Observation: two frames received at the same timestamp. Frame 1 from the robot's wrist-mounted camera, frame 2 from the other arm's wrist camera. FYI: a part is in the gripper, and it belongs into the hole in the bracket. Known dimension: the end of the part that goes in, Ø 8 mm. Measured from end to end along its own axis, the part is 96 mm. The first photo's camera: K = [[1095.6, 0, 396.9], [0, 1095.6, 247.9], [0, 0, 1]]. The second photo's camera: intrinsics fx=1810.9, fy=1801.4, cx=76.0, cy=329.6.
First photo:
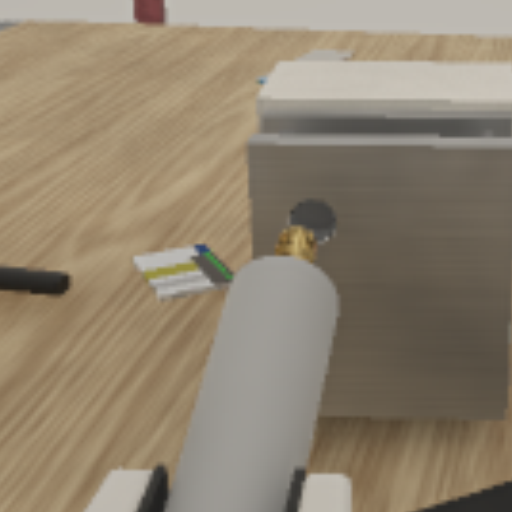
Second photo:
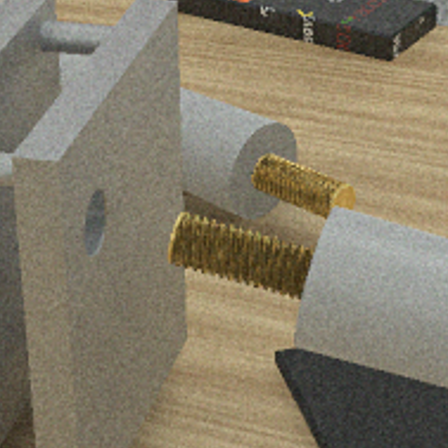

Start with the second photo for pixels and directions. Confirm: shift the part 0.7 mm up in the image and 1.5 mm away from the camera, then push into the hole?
Not yet. Tilt the part's tail end 8° up in the image and 4° towards the camera, pivoting on its tip. Then make that move, and guide it straight in.
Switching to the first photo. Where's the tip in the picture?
(297, 243)
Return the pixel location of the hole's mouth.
(313, 221)
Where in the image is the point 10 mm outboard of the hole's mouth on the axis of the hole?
(307, 239)
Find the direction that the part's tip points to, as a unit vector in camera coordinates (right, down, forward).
[0.05, -0.53, 0.85]
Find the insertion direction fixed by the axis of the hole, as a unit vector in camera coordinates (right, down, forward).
[0.04, -0.39, 0.92]
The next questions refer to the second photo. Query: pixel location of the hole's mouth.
(95, 222)
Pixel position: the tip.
(175, 237)
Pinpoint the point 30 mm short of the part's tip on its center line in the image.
(382, 295)
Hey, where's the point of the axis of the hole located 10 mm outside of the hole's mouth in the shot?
(162, 231)
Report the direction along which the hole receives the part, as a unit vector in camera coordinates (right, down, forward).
[-0.94, -0.14, 0.31]
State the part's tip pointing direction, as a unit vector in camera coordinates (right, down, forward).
[-0.93, -0.28, 0.22]
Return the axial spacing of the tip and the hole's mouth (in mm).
12.4 mm
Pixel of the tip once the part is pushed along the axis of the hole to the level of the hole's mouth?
(92, 227)
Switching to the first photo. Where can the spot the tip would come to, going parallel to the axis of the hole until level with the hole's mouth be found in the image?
(305, 220)
